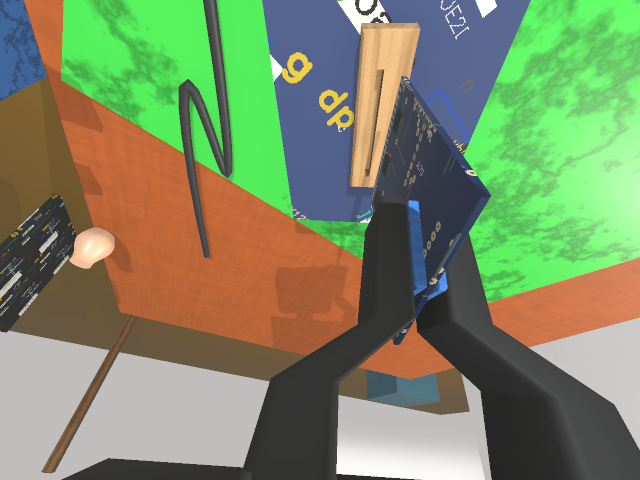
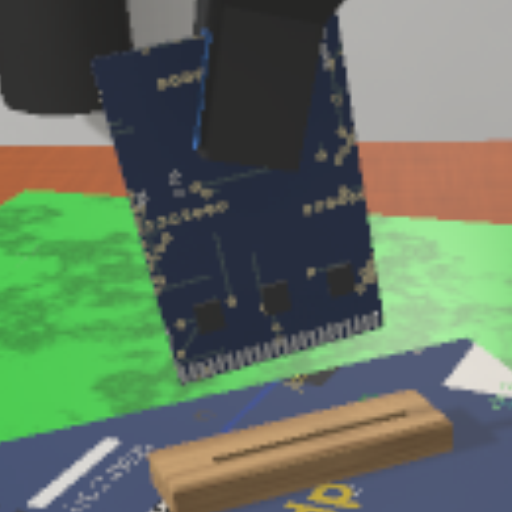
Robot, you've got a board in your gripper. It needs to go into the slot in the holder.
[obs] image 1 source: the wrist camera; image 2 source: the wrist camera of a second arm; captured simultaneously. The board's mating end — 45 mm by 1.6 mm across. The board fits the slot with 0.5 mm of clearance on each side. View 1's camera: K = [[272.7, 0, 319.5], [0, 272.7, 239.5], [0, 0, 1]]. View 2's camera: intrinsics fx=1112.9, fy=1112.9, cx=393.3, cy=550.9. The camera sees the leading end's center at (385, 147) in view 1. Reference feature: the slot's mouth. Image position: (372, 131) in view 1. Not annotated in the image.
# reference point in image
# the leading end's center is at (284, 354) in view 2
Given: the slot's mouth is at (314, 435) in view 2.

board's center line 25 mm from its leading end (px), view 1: (397, 185)
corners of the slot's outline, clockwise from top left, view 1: (376, 69), (384, 69), (369, 176), (363, 176)
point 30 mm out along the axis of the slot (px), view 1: (375, 176)
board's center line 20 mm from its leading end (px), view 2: (264, 264)
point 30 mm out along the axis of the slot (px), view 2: (306, 305)
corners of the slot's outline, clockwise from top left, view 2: (211, 457), (405, 410), (411, 415), (215, 463)
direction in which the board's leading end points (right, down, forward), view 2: [0.14, 0.80, 0.58]
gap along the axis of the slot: 18.6 mm
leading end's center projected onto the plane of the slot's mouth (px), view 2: (290, 432)
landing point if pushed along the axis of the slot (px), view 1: (382, 121)

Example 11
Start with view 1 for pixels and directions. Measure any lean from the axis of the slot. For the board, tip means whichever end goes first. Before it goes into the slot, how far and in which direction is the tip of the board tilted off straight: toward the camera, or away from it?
6° away from the camera

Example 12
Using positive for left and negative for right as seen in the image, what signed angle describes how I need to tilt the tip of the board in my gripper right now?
-4°

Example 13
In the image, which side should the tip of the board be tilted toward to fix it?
Right

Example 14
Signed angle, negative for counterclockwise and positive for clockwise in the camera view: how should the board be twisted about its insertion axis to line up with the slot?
-5°

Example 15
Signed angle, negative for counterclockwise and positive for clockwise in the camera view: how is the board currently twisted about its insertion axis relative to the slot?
5°

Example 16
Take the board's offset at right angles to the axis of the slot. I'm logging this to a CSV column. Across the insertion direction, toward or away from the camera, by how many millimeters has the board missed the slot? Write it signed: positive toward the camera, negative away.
3.3

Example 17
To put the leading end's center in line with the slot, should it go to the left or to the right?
left

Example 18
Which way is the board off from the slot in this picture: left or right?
right

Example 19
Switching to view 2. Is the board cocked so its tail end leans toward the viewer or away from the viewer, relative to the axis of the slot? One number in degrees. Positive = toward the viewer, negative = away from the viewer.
0
